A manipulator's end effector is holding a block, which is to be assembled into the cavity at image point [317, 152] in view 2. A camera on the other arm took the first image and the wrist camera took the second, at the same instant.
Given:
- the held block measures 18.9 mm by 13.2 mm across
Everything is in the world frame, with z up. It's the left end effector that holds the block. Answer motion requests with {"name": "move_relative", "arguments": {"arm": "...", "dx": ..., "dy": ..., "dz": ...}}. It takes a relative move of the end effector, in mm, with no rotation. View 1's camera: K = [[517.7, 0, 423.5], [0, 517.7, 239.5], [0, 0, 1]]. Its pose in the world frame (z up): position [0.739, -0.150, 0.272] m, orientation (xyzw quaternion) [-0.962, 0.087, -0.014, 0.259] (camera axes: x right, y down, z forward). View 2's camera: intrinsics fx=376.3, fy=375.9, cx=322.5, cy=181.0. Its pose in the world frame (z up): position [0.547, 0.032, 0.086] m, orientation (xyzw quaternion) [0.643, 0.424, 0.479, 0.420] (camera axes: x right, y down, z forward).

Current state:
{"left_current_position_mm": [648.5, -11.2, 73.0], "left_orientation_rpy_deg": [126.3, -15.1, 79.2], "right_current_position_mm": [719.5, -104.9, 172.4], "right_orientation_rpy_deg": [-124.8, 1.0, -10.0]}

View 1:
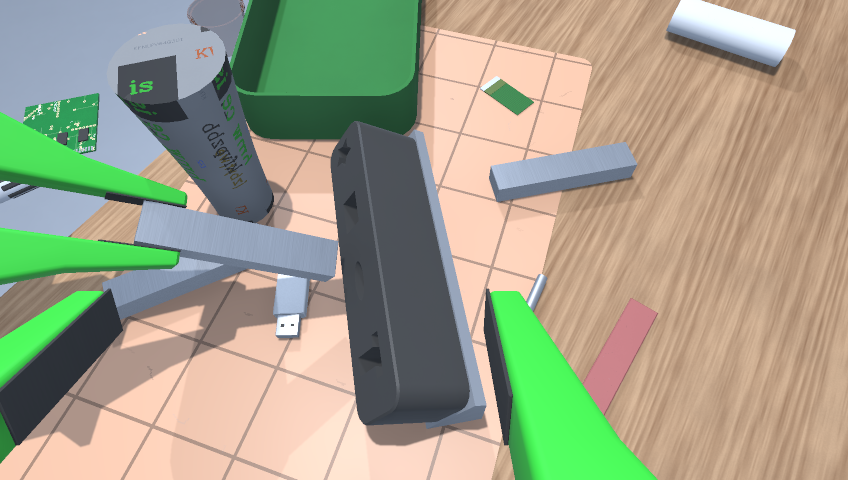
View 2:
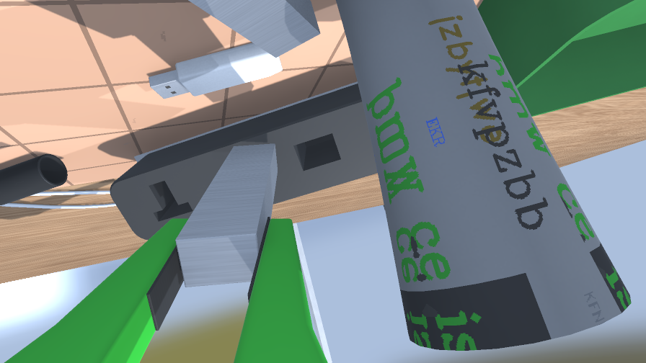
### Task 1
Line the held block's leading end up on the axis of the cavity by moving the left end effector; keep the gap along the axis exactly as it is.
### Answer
{"name": "move_relative", "arguments": {"arm": "left", "dx": 5.3, "dy": 26.9, "dz": 7.7}}
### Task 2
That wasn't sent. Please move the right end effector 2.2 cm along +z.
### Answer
{"name": "move_relative", "arguments": {"arm": "right", "dx": 0.0, "dy": 0.0, "dz": 22.0}}
